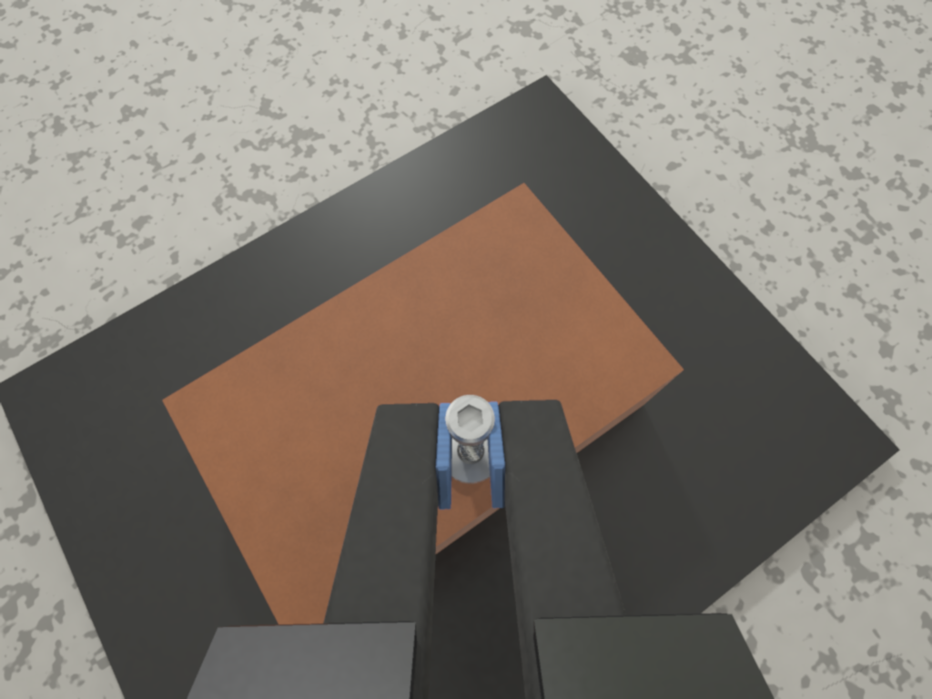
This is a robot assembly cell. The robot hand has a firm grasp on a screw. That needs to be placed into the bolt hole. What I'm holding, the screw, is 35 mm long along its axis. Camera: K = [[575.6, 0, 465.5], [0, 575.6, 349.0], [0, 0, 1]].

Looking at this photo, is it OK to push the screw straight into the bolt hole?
Yes. It's lined up and straight, so slide it straight in.
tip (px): [471, 449]
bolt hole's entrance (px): [470, 450]
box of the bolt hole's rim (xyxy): [456, 436, 484, 464]
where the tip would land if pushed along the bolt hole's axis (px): [471, 450]
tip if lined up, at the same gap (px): [470, 449]
